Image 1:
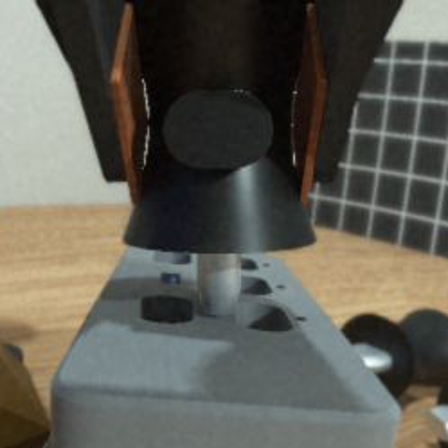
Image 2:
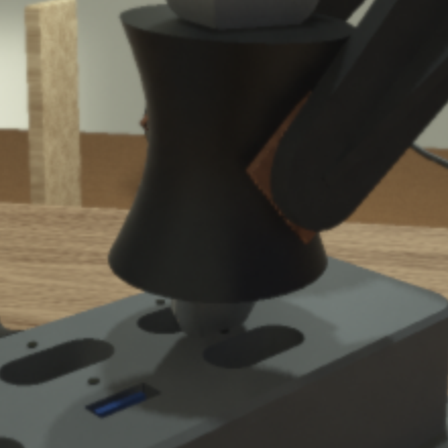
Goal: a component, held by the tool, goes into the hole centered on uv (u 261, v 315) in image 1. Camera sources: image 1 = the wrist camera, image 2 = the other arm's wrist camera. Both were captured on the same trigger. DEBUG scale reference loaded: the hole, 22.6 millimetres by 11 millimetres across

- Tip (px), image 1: (219, 306)
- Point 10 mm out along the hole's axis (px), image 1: (267, 267)
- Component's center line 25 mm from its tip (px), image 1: (219, 182)
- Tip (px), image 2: (214, 323)
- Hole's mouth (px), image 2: (186, 314)
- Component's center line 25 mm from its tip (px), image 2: (224, 202)
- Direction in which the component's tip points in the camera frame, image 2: [-0.08, 0.95, 0.29]
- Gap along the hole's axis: 1 mm
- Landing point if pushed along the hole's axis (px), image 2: (214, 328)
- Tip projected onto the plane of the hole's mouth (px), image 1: (218, 311)
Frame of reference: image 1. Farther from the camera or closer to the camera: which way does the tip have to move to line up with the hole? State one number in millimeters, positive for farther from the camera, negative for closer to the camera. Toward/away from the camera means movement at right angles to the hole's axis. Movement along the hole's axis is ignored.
0
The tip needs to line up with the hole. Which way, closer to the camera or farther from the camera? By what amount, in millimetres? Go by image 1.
0 mm
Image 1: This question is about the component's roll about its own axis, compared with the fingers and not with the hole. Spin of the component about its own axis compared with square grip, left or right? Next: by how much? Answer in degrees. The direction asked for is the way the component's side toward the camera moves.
0°
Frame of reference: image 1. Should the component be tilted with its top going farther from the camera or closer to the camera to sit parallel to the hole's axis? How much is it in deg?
1° farther
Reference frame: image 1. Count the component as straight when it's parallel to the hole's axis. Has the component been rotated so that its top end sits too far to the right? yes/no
no
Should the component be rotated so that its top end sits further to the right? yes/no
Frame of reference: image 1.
yes
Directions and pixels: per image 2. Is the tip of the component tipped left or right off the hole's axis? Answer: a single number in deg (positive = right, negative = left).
-4
